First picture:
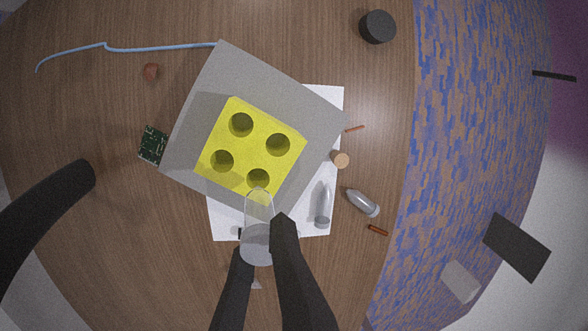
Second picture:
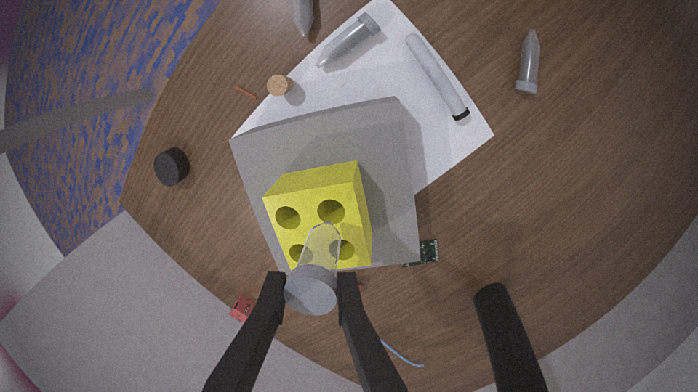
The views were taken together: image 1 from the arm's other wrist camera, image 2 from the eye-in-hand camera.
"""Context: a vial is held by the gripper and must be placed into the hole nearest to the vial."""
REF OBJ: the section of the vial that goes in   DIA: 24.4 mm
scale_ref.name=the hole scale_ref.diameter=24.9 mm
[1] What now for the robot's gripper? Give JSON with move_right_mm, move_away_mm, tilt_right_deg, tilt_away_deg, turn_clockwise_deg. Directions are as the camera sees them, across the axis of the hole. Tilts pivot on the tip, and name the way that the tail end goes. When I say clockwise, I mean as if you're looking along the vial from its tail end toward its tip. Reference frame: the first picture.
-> {"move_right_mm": 0.4, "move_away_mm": -0.8, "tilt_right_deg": -1, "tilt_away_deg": -4, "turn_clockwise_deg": 0}
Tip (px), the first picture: [257, 188]
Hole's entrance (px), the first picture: [257, 179]
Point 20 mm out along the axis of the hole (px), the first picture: [258, 187]
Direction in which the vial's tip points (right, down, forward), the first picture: [-0.17, -0.39, 0.90]
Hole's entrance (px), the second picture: [331, 212]
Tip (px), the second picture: [328, 224]
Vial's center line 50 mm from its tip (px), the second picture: [318, 261]
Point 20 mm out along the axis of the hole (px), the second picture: [327, 223]
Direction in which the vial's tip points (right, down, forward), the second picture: [0.05, -0.38, 0.92]
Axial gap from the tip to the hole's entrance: 20.6 mm
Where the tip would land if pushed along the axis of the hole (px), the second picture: [332, 211]
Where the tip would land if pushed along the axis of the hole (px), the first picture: [257, 180]
